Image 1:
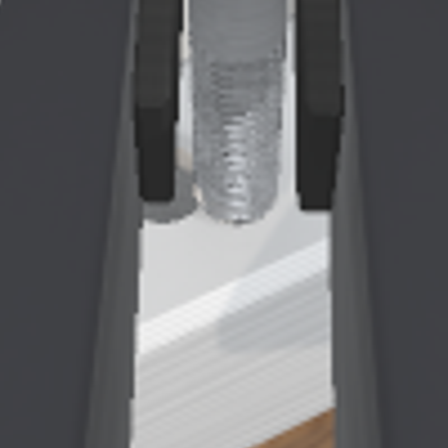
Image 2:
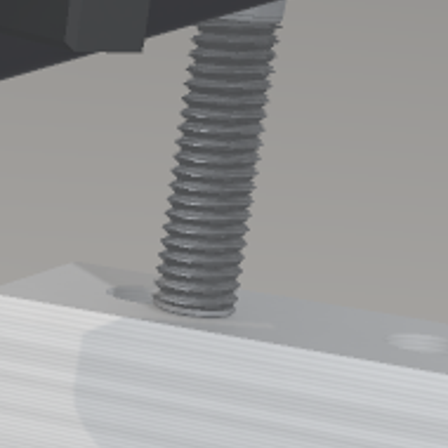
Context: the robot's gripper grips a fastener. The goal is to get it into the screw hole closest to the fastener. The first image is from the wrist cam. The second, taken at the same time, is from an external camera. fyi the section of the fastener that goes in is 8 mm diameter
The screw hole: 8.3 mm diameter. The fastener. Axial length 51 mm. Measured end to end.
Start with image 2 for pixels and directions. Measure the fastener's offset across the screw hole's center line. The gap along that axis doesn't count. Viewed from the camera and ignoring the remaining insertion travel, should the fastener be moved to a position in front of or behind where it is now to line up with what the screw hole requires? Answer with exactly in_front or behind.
behind
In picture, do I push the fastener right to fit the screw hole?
No
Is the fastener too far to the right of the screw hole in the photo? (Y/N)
Y
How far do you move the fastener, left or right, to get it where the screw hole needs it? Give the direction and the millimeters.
4.2 mm left
